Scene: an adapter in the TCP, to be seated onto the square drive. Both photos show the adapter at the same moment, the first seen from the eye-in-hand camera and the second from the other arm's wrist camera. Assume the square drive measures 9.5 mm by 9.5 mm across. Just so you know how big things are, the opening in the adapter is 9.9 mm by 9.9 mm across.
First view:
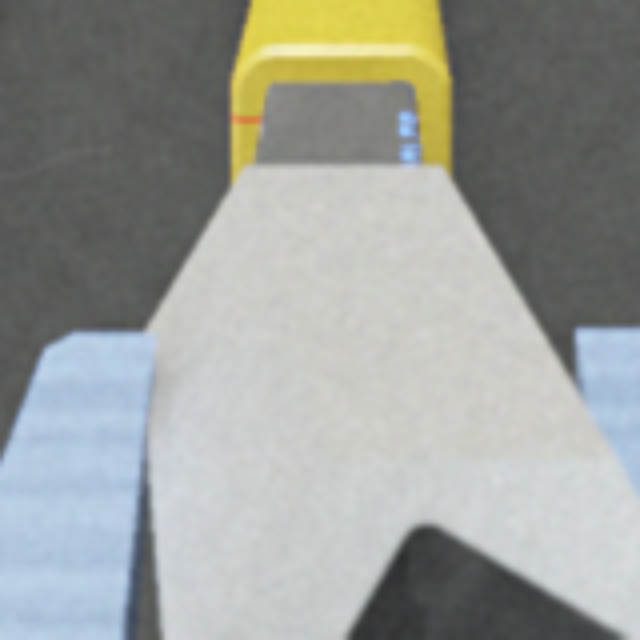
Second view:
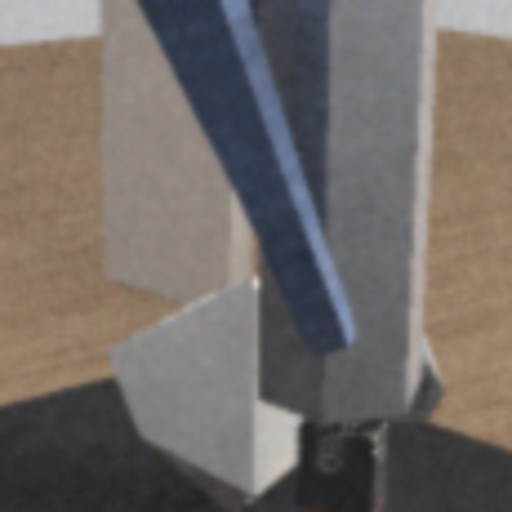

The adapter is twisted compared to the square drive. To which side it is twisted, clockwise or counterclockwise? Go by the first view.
Clockwise
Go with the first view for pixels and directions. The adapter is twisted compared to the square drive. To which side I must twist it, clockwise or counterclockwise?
Counterclockwise
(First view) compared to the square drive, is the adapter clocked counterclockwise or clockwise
clockwise
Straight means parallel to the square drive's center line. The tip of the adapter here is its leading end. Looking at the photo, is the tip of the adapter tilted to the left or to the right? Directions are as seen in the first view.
To the left.
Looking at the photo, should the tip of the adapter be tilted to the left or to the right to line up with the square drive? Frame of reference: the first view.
To the right.
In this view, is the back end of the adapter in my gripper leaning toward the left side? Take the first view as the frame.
No
